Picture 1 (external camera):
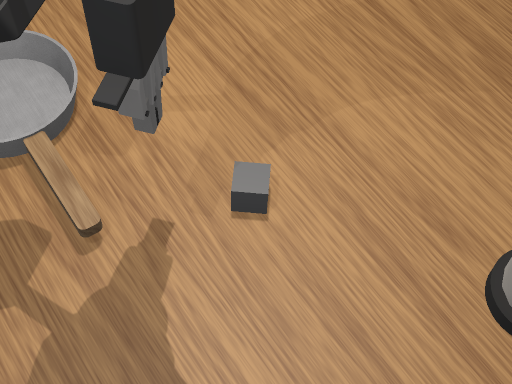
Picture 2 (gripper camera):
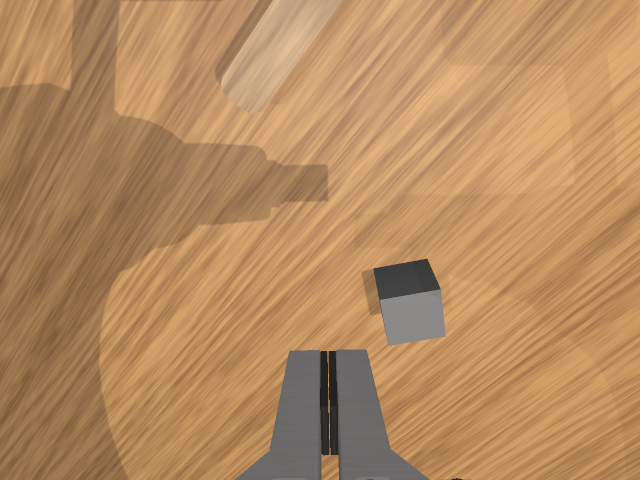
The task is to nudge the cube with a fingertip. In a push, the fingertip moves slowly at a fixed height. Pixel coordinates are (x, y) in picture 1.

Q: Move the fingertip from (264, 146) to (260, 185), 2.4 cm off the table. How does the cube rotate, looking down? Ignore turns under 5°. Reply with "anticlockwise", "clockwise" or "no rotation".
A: clockwise
